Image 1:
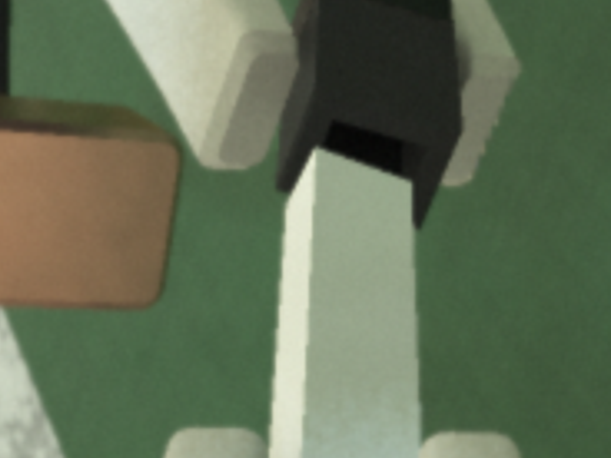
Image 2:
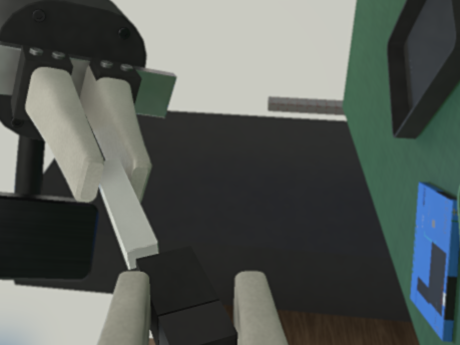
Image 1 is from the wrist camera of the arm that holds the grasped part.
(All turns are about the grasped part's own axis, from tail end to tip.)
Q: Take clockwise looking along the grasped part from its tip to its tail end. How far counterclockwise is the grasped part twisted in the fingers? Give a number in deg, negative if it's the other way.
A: 22
